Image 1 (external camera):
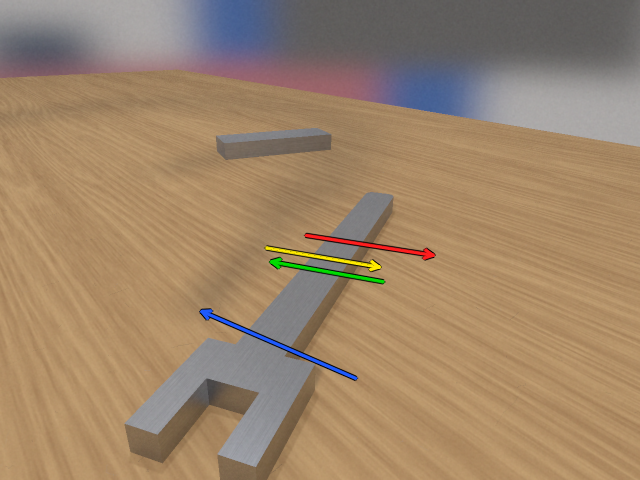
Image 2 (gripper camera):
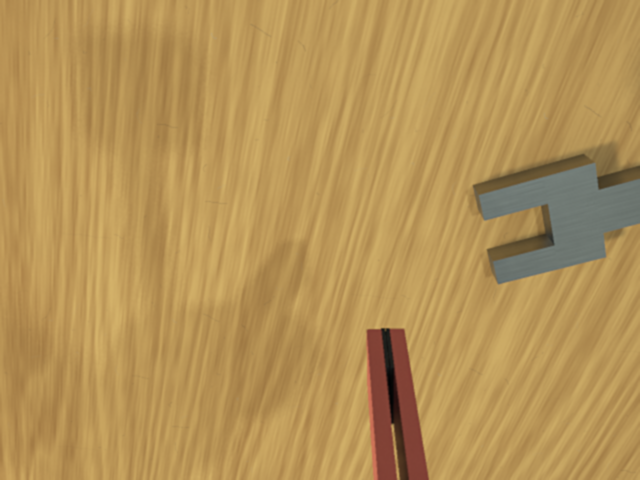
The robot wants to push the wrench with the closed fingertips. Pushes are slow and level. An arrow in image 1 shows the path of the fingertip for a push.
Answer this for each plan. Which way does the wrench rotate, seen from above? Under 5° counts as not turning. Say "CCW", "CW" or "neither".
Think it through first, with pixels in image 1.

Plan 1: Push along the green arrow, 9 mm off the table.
Center of mass: [318, 284]
Path: [383, 281] to [271, 261]
Looking along the push, its line passes 13 mm right of the center of mass.
Pushing on the right turns it counterclockwise.
Answer: CCW
